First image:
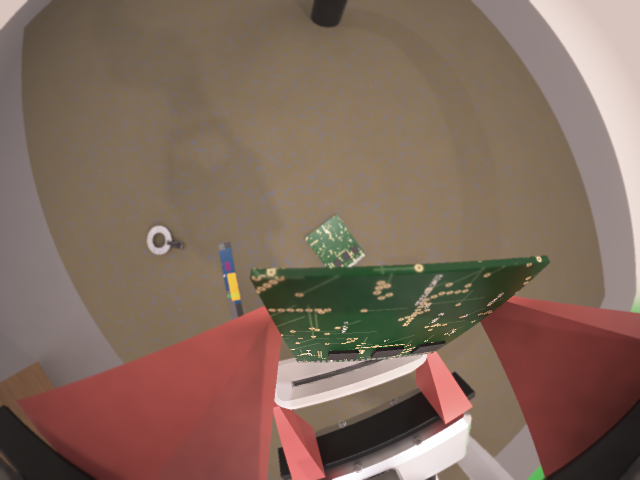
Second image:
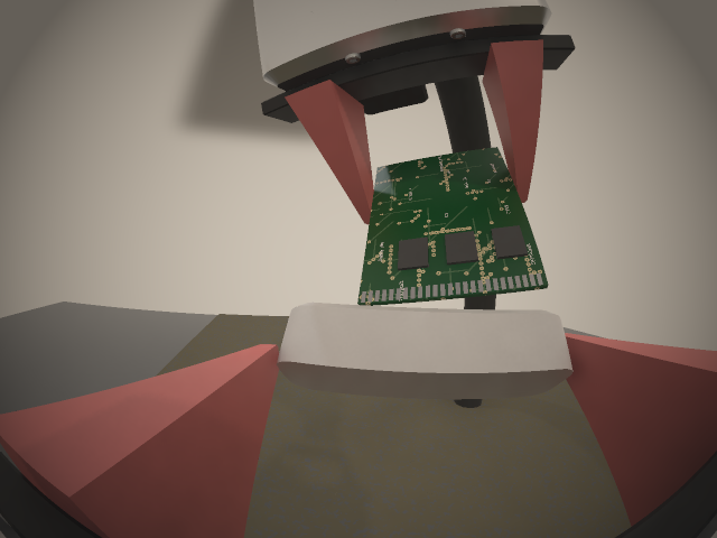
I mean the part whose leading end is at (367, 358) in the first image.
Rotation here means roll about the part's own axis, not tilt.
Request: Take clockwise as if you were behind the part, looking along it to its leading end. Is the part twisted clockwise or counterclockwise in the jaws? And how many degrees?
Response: counterclockwise, 0.1°
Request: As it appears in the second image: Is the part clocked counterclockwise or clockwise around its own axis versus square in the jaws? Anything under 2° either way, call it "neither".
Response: neither
